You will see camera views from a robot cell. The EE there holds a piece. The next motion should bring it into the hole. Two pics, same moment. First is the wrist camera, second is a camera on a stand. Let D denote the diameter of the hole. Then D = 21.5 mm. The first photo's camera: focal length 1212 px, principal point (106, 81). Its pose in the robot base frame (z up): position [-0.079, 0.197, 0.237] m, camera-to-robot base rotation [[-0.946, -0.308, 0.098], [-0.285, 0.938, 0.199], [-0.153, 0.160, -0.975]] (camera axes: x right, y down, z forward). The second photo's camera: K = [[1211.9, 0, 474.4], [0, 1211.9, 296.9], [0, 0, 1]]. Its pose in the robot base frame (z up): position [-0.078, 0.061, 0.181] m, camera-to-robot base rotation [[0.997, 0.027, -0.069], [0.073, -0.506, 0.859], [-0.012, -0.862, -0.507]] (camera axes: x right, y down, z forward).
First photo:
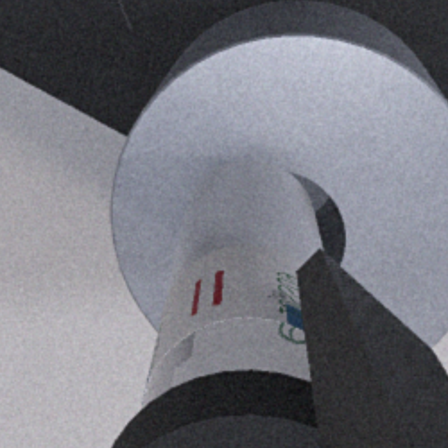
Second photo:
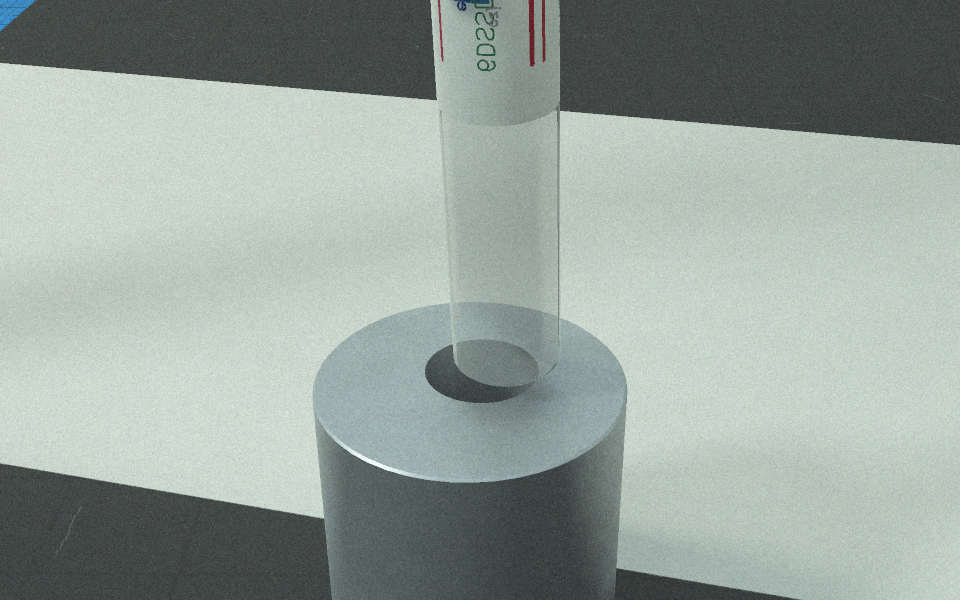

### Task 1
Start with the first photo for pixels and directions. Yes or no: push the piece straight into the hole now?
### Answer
No. Tilt the piece's rear end 2.1° to the left and 2.5° away from the viewer, pivoting on its leading end. Move the piece 4 mm to the right and 3 mm away from the viewer. Then slide it straight in.
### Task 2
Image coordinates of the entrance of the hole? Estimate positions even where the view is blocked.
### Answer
(275, 237)
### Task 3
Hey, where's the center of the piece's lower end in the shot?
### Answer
(249, 222)
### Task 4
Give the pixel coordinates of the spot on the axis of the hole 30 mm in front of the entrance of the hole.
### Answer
(271, 303)
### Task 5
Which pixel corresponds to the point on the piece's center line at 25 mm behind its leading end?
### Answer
(249, 266)
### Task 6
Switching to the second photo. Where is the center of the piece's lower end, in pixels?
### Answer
(507, 357)
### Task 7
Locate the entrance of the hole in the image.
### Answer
(481, 369)
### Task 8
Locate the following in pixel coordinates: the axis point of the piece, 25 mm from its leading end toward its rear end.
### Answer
(503, 240)
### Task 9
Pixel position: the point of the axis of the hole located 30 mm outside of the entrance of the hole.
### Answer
(480, 227)
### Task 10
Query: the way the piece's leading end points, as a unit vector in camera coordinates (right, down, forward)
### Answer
[0.04, 0.84, 0.55]
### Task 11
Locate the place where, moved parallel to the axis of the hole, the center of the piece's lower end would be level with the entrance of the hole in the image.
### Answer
(507, 377)
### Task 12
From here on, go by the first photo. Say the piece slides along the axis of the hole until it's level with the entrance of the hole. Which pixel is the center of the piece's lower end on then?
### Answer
(250, 214)
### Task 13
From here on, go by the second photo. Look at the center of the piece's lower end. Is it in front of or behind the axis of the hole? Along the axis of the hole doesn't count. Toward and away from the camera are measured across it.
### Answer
In front
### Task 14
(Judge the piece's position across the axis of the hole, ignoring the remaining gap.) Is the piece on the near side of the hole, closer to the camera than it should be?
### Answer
Yes
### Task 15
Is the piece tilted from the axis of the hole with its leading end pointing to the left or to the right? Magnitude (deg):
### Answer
Right, 1.6°
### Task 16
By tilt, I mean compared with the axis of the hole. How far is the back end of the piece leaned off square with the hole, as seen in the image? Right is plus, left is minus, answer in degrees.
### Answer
-1.6°
